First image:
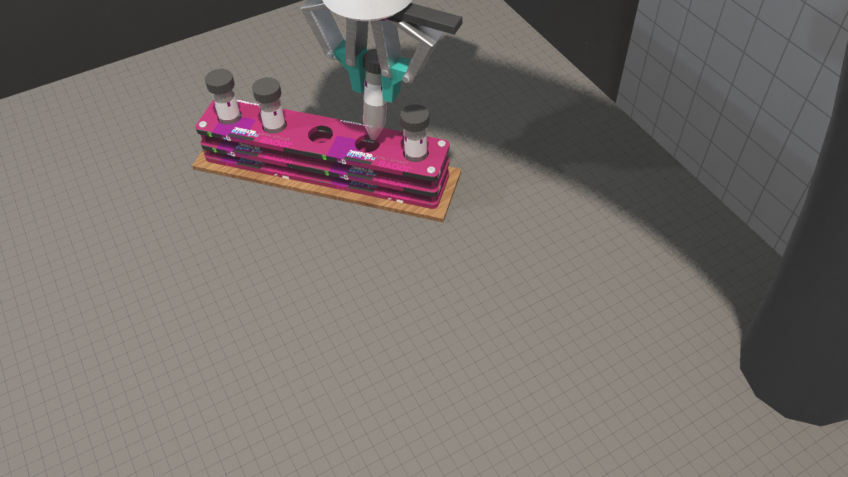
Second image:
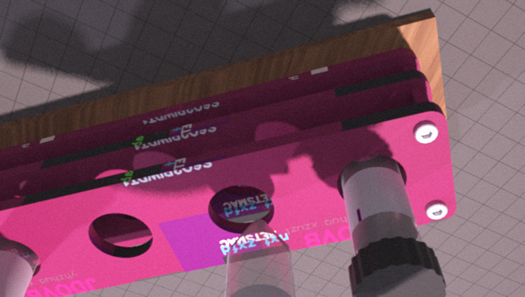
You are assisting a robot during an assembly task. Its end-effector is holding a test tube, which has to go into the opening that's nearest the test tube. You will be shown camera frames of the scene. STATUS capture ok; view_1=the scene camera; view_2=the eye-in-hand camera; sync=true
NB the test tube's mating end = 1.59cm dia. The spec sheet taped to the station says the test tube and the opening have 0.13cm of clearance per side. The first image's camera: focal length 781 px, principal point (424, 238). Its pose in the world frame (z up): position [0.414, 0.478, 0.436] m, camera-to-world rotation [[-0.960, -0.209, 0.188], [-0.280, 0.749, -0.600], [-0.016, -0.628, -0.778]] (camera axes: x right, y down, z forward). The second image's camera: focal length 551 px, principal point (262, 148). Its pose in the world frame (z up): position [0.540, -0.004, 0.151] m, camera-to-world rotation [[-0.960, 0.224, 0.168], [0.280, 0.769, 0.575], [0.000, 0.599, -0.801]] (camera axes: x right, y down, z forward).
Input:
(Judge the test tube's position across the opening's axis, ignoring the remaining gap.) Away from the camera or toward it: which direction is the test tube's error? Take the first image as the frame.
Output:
Toward the camera.
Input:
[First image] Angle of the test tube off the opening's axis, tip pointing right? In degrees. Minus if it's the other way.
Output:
-7
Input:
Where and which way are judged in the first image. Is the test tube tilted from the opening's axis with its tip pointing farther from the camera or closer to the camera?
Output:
Closer
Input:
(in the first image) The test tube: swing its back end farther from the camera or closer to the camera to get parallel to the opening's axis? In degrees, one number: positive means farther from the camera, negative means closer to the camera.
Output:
-7
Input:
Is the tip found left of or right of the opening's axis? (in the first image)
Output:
Right
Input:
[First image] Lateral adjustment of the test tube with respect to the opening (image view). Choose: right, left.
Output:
Left
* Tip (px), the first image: (373, 138)
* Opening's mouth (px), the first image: (367, 143)
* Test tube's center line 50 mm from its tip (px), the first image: (376, 78)
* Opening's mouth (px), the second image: (241, 210)
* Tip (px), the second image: (259, 225)
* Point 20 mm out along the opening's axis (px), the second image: (238, 265)
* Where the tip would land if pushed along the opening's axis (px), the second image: (259, 208)
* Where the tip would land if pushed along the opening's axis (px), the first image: (374, 145)
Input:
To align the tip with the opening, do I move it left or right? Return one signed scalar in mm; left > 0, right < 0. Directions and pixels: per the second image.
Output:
5.0
